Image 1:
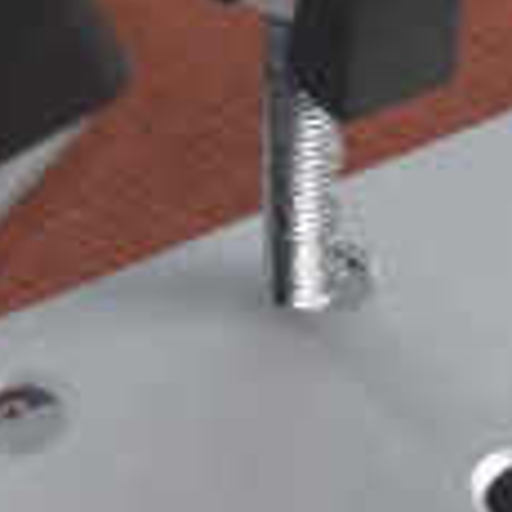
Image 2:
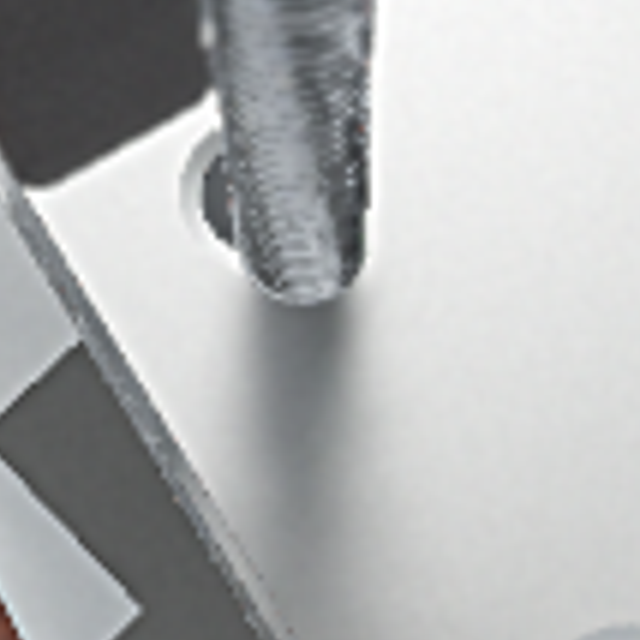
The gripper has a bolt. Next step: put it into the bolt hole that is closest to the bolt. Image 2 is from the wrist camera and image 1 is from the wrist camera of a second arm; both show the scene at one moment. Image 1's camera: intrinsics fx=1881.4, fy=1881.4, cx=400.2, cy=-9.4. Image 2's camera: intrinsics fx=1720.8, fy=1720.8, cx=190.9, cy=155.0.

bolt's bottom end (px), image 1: (297, 288)
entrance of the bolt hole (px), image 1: (331, 276)
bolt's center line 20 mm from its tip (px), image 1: (300, 173)
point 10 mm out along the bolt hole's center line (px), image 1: (334, 221)
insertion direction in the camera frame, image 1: [-0.05, 0.82, 0.57]
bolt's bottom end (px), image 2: (302, 245)
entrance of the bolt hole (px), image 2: (270, 189)
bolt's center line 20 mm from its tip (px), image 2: (296, 124)
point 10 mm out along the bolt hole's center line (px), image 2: (265, 131)
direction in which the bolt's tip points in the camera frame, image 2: [0.08, 0.43, 0.90]
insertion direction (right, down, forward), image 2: [0.08, 0.43, 0.90]
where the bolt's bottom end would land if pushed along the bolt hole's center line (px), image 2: (302, 245)
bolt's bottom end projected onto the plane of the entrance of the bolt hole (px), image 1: (297, 289)
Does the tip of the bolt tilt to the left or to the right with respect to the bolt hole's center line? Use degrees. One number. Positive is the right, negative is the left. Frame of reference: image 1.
0
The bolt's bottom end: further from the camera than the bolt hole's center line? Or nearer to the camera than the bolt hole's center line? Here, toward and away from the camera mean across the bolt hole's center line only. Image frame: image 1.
nearer
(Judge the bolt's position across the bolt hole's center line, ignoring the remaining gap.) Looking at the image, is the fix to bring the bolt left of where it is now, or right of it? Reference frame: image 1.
The fix is to bring it right.
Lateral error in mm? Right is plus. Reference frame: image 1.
-4.5 mm
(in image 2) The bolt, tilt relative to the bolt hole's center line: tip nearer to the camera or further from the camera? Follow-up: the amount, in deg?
0°
